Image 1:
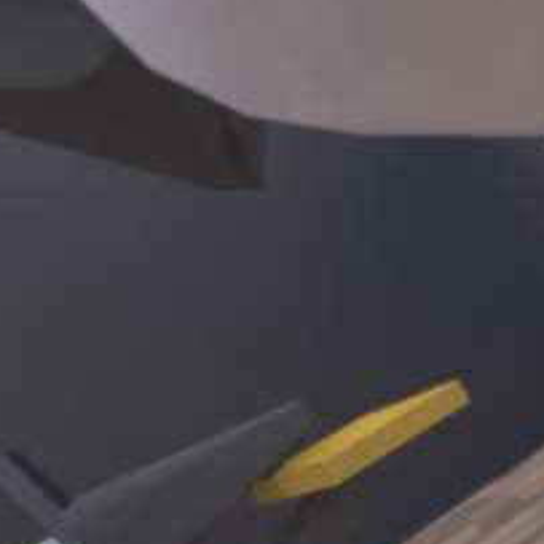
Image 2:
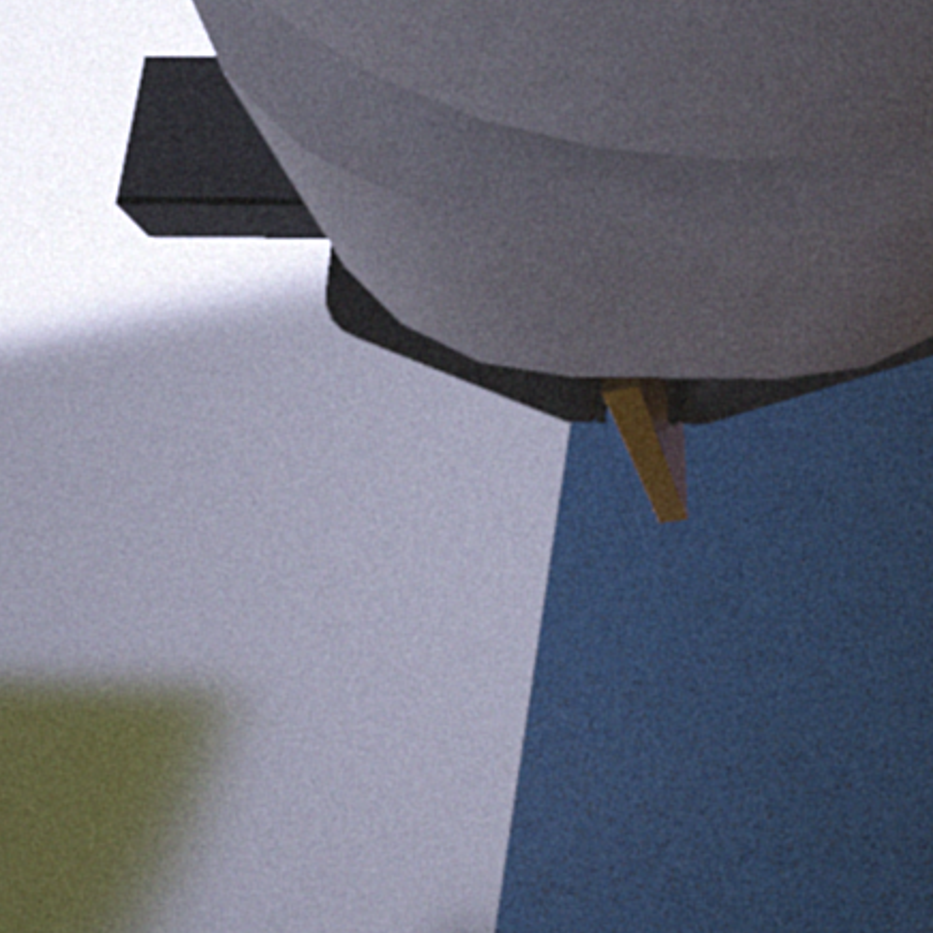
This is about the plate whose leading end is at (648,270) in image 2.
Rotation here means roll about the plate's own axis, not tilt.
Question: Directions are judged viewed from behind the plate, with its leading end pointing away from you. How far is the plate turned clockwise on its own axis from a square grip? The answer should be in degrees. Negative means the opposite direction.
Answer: -17
